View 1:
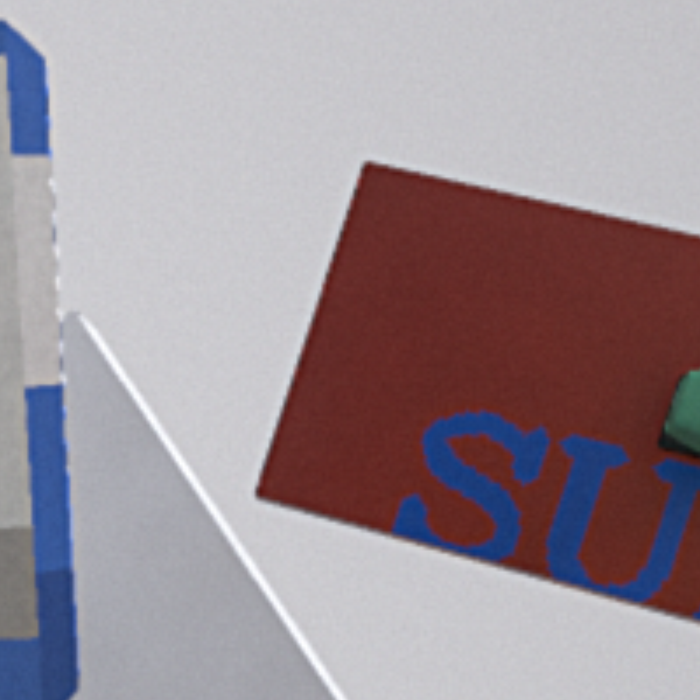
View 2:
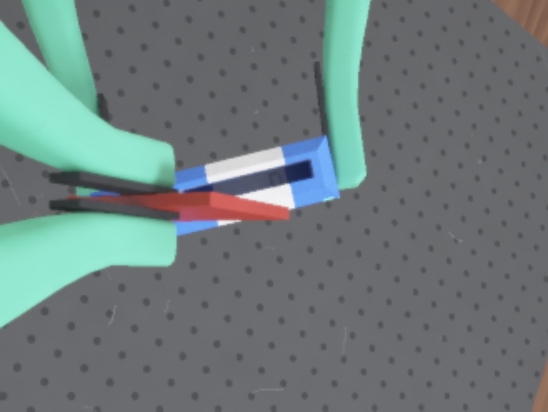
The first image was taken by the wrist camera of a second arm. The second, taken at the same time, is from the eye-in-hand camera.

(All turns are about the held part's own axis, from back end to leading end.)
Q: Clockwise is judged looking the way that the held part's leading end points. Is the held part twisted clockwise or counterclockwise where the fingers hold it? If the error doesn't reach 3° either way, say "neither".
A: neither
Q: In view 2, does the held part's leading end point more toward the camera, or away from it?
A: away
